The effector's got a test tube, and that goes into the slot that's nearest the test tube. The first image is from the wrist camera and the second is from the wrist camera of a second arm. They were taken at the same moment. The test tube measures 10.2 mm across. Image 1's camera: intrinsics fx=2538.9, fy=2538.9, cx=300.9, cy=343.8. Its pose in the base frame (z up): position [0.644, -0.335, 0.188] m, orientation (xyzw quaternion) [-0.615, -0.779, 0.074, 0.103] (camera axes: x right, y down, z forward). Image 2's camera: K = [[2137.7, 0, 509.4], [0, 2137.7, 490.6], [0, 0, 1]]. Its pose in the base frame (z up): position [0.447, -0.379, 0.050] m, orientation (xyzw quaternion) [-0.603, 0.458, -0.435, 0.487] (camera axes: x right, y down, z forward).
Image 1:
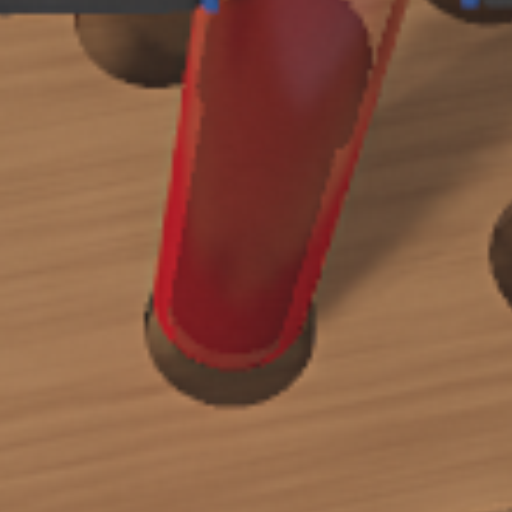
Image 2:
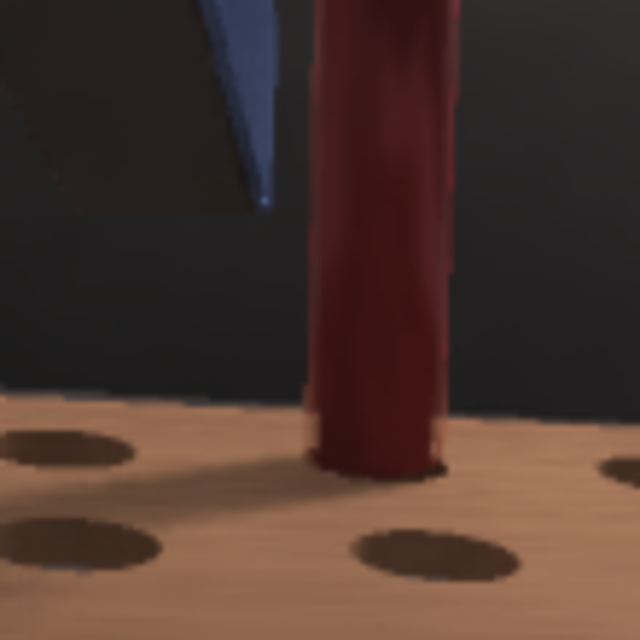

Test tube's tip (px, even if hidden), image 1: (230, 300)
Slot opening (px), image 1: (230, 325)
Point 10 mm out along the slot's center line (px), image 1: (233, 267)
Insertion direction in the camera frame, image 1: [-0.04, 0.35, 0.94]
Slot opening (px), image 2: (374, 462)
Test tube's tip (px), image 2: (374, 461)
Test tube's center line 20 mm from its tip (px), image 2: (381, 193)
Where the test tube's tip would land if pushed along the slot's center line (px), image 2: (373, 467)
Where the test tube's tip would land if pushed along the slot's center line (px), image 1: (230, 303)
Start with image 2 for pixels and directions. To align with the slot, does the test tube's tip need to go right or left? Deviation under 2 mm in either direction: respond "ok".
ok
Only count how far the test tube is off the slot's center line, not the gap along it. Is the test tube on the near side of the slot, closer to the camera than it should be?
Yes
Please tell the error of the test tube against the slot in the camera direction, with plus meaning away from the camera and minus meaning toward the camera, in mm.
-1.6 mm
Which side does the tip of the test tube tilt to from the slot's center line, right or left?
Right
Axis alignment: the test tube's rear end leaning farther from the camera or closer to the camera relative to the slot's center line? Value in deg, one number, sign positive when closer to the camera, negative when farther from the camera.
-1
